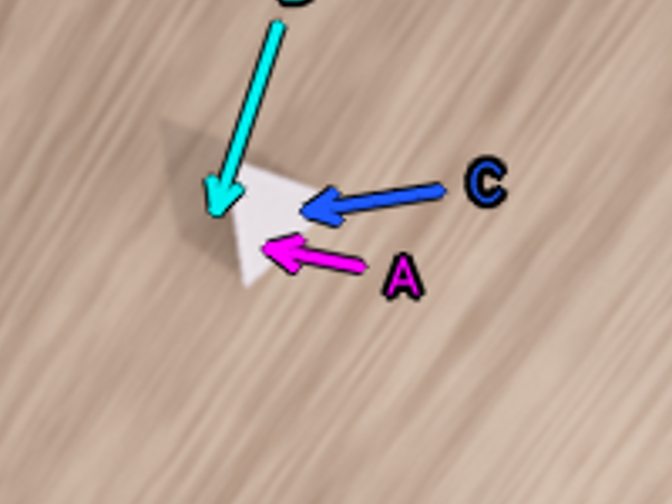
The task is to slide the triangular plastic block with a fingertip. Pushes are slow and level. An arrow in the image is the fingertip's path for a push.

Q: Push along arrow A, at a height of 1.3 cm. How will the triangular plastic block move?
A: It slides, and turns clockwise by about 30° (seen from above).

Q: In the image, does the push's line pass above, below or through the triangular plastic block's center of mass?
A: Below it

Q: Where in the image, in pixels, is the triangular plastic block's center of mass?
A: [268, 216]

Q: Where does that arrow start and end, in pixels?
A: From [360, 266] to [270, 248]
